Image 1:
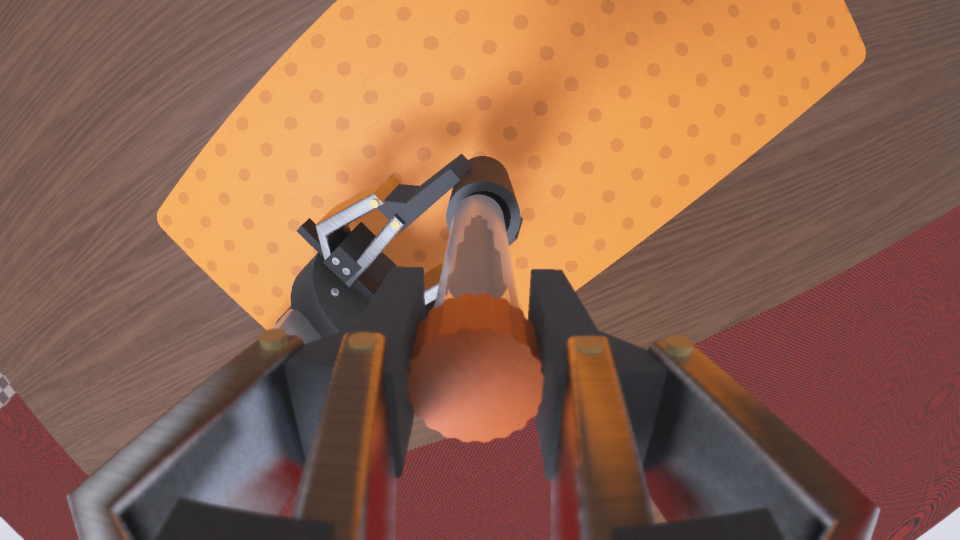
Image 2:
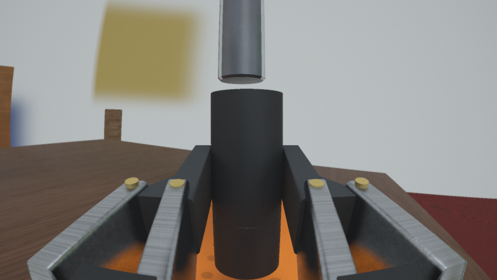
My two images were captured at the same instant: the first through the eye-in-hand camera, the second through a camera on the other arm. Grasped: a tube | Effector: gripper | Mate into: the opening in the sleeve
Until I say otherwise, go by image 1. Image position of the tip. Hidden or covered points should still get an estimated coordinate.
(478, 218)

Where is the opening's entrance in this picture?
(483, 217)

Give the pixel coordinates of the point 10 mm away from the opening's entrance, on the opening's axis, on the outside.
(483, 224)

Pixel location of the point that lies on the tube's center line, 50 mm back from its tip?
(477, 260)

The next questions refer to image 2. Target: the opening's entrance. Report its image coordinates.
(246, 93)

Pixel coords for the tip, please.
(241, 80)

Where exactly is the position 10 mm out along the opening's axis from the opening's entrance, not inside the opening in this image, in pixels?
(246, 71)

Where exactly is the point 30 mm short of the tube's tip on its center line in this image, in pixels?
(241, 17)

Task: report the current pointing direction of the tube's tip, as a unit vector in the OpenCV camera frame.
[0.00, 1.00, 0.08]

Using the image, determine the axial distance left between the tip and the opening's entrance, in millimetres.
5.6 mm

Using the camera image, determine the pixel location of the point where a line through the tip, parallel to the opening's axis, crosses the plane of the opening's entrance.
(241, 93)

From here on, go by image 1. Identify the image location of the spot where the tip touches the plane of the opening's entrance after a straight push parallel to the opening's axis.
(478, 215)

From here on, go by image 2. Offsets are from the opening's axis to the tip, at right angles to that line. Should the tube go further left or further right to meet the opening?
right

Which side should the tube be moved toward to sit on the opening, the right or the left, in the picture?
right

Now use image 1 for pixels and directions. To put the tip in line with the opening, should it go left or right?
right

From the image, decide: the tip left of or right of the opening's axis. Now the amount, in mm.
left, 2.1 mm
